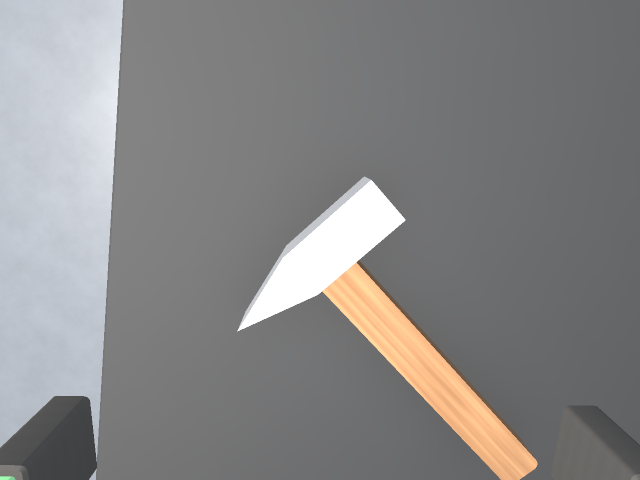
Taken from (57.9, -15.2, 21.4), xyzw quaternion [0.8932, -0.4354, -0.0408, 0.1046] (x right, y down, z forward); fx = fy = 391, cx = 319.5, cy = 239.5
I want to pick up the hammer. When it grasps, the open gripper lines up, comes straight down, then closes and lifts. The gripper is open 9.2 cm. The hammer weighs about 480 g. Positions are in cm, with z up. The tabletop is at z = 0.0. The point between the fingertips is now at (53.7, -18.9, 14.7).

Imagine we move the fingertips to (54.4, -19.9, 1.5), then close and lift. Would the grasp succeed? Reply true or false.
true

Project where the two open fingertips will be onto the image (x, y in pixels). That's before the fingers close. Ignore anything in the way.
(254, 258) and (427, 263)

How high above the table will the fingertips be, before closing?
1.5 cm
